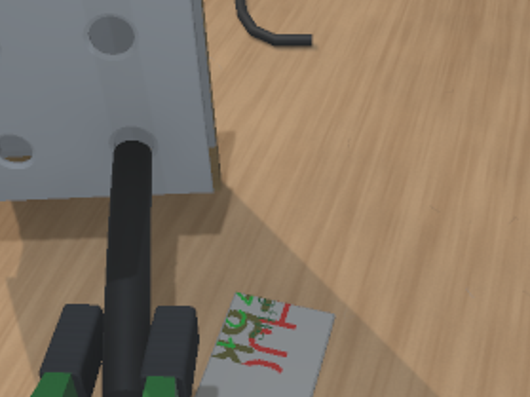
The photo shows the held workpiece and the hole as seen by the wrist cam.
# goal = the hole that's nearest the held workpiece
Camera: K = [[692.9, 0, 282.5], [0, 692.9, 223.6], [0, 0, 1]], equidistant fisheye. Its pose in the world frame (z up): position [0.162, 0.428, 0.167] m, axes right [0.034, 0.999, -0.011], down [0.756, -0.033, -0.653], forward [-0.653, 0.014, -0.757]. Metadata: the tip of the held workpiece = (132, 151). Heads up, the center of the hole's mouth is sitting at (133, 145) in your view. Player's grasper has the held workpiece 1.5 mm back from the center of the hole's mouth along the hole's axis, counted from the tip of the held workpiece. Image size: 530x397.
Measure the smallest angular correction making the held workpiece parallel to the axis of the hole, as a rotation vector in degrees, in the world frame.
[0, -1, -5]
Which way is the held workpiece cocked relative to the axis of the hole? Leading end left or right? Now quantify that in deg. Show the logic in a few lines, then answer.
Leading end at (132, 151)
50 mm back along its center line: (127, 304)
If it were straight, that would be at (109, 304)
The difference has a component of 18.2 px right
At about 4.41 px/mm, that's 18.2 / 4.41 = 4.1 mm
Its back end leans asin(4.1 / 50) = 5° that way, so its leading end points left
=> left, 5 deg
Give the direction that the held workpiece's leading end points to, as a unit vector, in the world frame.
[-1.00, -0.08, 0.01]
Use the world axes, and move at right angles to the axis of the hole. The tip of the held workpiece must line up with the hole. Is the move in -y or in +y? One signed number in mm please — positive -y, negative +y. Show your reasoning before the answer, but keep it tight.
Move right ≈ -0.1 mm, along [0.00, 0.96, -0.29]
Move away from the camera ≈ -0.8 mm, along [0.00, -0.29, -0.96]
y: -0.1 × 0.96 + -0.8 × -0.29 = 0.1 mm
=> -0.1
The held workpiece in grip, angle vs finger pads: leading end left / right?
left
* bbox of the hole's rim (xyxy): [113, 129, 153, 160]
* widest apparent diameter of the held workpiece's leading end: 29 px
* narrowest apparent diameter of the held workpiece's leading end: 21 px
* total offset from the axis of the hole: 0.8 mm
